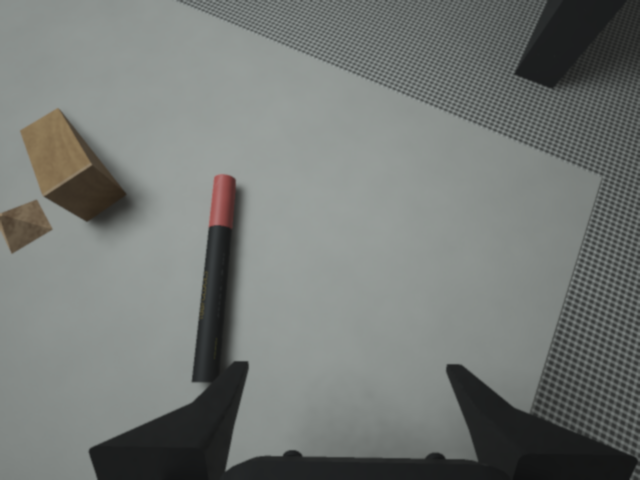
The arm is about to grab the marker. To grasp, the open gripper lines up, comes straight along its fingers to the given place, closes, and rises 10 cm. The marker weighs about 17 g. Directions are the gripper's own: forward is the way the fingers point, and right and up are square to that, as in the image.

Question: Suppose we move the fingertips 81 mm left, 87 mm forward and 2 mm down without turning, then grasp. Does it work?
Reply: No

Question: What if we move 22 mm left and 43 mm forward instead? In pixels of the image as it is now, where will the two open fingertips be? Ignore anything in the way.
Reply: (225, 308) and (377, 310)

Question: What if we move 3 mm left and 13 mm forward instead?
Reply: (248, 343) and (429, 345)

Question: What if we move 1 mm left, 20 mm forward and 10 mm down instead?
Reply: (255, 353) and (426, 355)

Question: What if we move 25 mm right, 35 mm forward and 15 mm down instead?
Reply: (313, 342) and (468, 344)
